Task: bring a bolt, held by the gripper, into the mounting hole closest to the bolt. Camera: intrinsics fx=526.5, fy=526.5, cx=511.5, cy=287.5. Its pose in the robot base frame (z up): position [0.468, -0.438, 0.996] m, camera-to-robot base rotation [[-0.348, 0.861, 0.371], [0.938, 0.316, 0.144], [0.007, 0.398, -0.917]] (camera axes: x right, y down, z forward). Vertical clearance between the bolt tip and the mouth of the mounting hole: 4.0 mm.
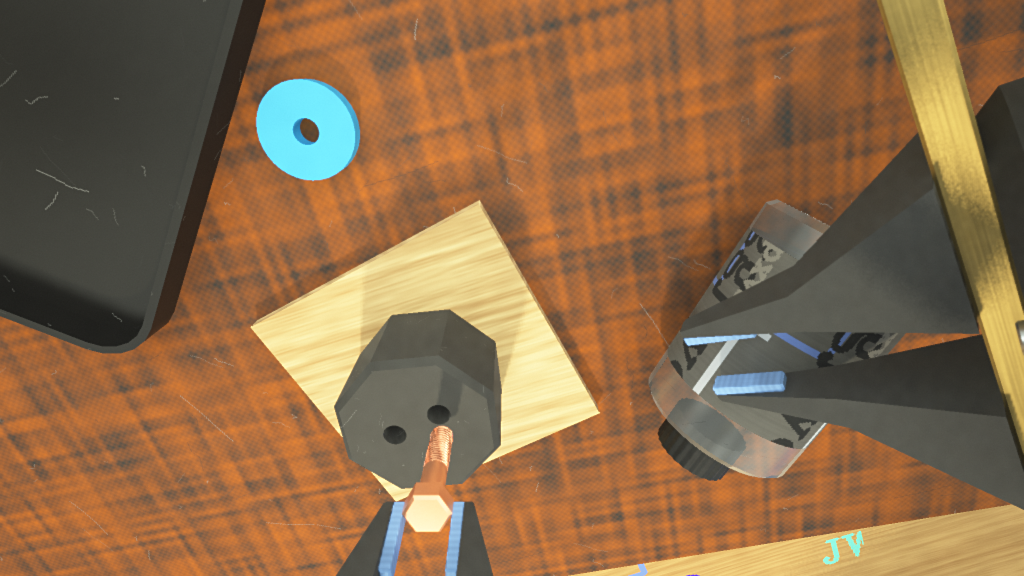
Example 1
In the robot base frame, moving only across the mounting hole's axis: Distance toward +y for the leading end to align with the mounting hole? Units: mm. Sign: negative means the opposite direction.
-2
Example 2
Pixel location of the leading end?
(442, 435)
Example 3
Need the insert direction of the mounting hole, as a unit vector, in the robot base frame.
[0.00, 0.00, -1.00]
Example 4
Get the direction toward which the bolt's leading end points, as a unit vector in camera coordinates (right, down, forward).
[-0.02, -0.31, 0.95]
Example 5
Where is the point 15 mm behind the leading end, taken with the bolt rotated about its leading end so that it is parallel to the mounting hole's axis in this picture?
(434, 476)
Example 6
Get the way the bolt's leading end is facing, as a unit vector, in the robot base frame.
[0.10, 0.03, -1.00]
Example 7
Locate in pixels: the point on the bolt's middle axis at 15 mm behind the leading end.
(435, 471)
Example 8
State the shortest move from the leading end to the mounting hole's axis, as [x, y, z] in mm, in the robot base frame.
[-2.9, -2.4, 0.0]
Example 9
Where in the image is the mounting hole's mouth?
(438, 414)
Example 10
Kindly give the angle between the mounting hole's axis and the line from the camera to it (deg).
38
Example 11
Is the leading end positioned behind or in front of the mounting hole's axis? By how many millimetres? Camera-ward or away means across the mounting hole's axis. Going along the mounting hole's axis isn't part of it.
3 mm behind
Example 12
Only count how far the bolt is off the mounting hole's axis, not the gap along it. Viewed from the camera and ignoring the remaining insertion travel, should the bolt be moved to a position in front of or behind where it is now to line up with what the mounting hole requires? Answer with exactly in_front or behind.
in_front
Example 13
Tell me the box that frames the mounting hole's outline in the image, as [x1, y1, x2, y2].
[426, 405, 450, 424]
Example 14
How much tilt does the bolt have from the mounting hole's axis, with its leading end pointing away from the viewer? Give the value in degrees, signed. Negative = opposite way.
6
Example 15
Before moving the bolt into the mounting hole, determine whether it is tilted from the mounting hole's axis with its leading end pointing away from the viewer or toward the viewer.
away
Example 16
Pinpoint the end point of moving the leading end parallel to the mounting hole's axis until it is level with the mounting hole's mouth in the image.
(443, 425)
